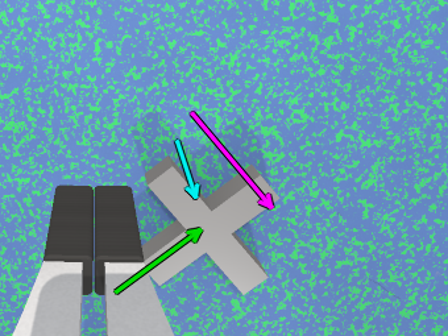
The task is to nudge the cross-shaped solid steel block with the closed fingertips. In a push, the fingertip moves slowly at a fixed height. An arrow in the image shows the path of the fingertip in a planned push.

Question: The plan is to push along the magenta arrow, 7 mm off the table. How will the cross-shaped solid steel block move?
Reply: It slides, and turns clockwise by about 30° (seen from above).
